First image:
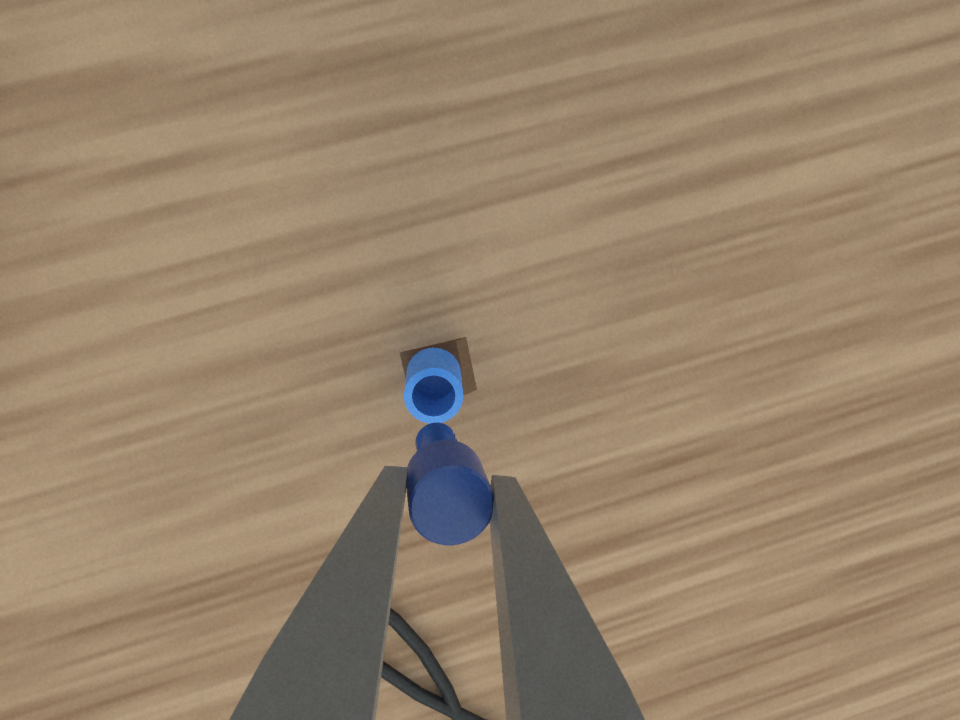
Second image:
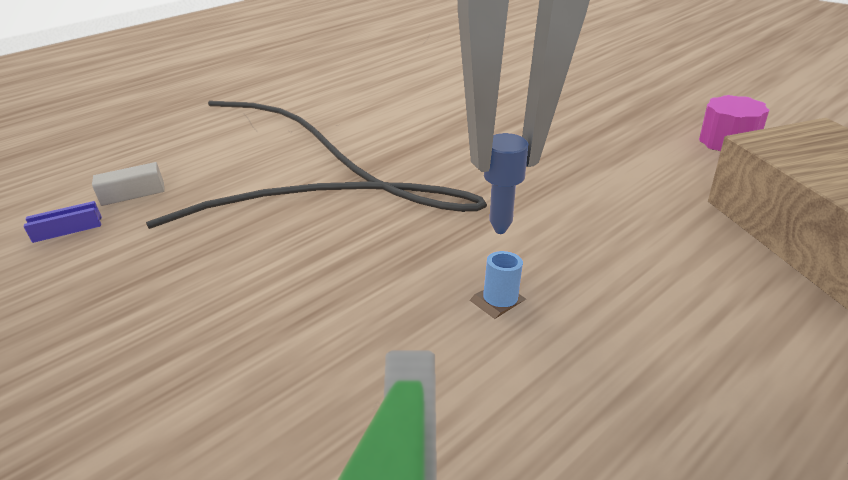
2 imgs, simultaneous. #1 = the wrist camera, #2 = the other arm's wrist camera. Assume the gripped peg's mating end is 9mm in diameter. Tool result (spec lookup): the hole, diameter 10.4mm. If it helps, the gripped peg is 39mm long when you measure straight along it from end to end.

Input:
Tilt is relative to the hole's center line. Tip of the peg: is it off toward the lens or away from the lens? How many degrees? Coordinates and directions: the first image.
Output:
Away from the lens, 4°
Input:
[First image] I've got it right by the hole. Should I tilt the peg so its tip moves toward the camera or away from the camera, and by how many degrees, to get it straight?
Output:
Tip toward the camera, 4°
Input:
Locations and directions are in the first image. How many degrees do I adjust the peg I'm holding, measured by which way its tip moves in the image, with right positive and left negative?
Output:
5°
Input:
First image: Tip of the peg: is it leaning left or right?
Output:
Left.
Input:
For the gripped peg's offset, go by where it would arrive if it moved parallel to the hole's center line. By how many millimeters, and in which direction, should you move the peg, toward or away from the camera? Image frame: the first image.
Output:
5.2 mm toward the camera
